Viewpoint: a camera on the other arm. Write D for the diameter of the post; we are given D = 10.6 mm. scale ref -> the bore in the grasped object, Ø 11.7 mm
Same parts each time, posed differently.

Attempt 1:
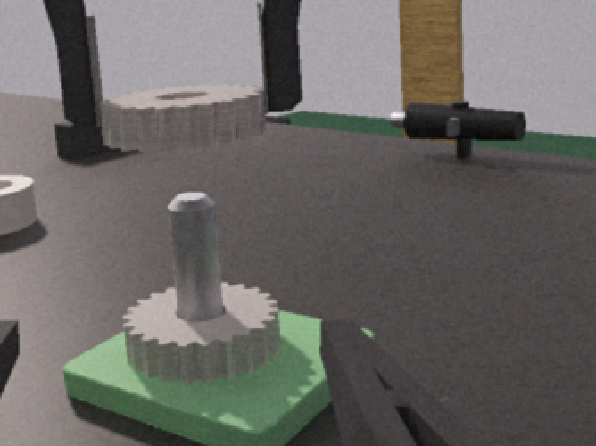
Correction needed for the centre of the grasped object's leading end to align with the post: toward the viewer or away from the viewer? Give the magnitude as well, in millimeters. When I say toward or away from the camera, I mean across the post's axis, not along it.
0.0 mm
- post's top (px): (190, 196)

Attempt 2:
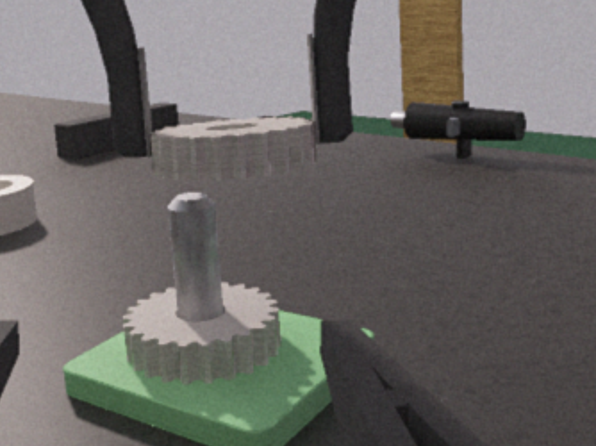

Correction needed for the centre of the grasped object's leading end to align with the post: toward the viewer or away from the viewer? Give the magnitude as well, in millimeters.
away, 2.3 mm
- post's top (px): (190, 196)

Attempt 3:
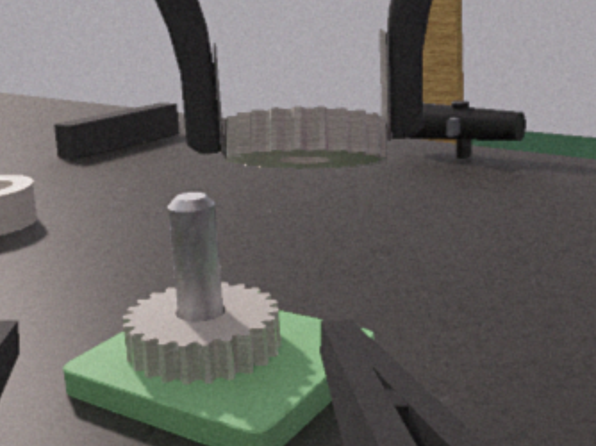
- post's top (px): (190, 196)
